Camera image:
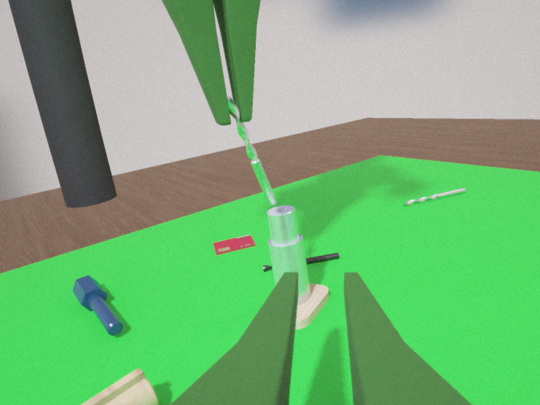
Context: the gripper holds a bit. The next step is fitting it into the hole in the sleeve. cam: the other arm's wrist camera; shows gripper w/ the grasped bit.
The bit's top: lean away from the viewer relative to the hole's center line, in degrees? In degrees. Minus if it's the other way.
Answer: -15.0
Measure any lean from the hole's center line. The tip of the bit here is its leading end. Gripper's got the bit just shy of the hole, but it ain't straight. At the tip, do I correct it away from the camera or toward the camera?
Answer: Toward
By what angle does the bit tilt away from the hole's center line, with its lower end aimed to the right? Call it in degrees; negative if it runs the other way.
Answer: +11.6
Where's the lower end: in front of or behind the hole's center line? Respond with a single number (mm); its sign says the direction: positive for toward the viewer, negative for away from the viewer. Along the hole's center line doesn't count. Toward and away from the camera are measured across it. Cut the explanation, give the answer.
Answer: -11.3
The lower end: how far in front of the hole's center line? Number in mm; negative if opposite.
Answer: -11.3
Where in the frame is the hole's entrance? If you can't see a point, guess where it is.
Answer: [280, 209]
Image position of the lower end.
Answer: [273, 203]
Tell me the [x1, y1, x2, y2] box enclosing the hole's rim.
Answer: [275, 207, 286, 211]
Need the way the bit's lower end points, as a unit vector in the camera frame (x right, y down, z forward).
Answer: [0.27, 0.82, 0.51]
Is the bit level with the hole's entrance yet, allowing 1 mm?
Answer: Yes
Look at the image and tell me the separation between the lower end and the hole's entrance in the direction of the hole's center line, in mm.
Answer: 0.8 mm
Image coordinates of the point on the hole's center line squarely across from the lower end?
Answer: [280, 208]
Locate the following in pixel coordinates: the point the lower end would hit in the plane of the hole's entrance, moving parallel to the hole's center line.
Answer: [273, 205]
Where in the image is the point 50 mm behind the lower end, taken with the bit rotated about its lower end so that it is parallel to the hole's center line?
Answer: [259, 117]
